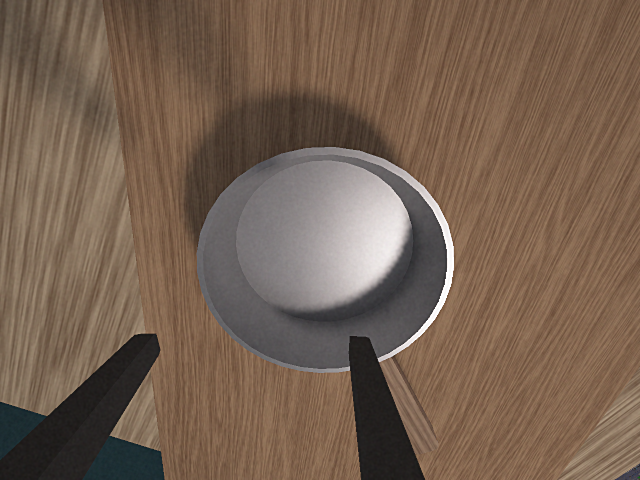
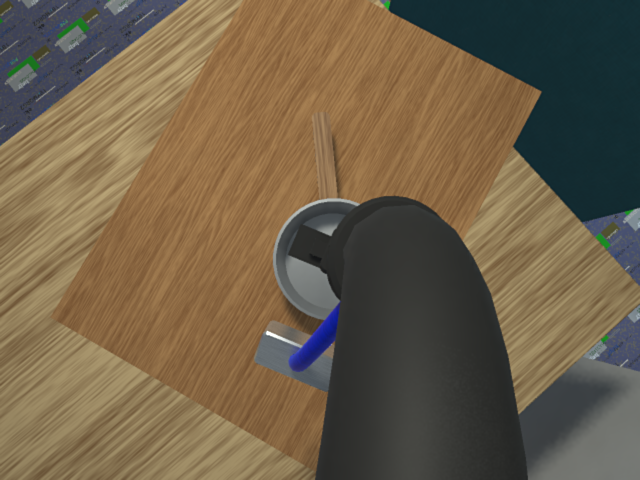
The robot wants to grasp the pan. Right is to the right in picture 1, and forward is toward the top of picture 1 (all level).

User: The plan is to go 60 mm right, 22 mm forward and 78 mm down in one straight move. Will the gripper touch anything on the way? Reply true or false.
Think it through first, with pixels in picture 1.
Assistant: Path of the gripper's tip: [253, 343] to [385, 215]
Height above the table: 104 mm to 26 mm
After 82 mm, a finger hits the pan at [444, 226].
Answer: true
